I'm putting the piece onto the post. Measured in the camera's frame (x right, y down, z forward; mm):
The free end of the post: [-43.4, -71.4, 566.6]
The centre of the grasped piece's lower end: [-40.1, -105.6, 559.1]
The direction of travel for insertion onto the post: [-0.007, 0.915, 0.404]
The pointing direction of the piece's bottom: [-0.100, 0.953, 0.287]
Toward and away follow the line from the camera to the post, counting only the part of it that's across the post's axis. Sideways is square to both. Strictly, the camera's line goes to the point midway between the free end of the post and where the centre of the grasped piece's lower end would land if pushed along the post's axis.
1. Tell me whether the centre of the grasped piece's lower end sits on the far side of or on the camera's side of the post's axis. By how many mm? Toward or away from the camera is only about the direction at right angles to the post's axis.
far side, 6.7 mm

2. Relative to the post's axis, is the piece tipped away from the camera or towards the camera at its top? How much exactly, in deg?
away, 6.6°

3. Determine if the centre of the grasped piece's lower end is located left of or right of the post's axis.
right

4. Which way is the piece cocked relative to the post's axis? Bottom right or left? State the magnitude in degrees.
left, 5.8°
